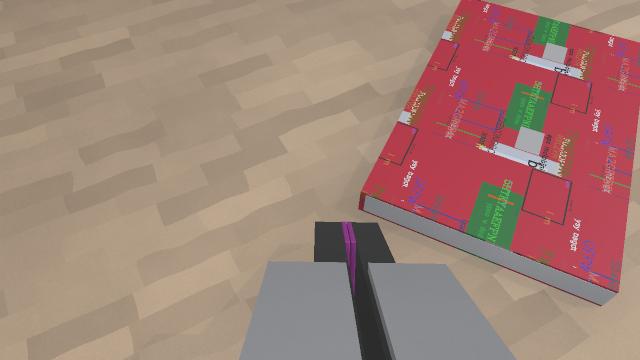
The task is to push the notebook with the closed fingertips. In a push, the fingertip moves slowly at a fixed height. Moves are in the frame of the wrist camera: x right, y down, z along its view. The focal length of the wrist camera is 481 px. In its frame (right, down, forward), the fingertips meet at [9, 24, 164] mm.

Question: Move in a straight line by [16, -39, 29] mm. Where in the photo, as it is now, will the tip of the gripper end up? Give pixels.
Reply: [382, 142]

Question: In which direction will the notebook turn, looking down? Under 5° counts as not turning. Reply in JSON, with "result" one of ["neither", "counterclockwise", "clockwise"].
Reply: {"result": "clockwise"}
